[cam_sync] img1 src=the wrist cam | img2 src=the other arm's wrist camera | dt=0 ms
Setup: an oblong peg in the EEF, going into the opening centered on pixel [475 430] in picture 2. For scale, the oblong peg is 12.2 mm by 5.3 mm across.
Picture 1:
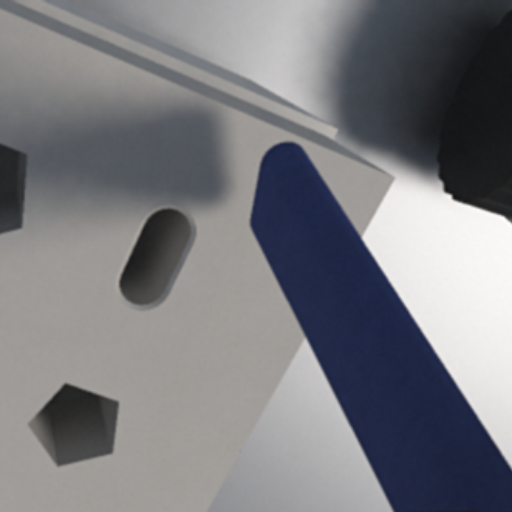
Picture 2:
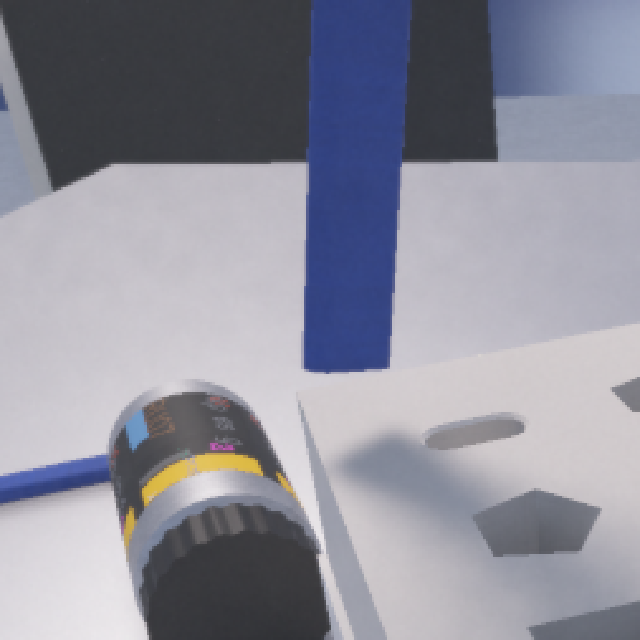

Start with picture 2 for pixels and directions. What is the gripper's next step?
Swing the oblong peg's rear end 11 degrees left and 11 degrees to the near side, pivoting on its tip. Roll it 23 degrees clockwise, as seen from its rear end. Move the oblong peg 15 mm right and 5 mm to the near side. Then guide it straight in.
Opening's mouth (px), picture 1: [155, 259]
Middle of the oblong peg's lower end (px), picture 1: [277, 191]
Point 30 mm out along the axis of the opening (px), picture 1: [201, 346]
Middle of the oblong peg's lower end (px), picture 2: [346, 367]
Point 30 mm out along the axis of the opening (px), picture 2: [453, 192]
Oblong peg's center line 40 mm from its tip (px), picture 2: [361, 14]
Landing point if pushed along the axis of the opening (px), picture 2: [356, 429]
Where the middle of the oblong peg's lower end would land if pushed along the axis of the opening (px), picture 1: [258, 174]
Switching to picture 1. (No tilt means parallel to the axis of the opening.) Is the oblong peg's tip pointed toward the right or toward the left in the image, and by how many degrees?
Toward the left, 3°
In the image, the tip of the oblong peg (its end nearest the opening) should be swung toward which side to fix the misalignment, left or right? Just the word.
right
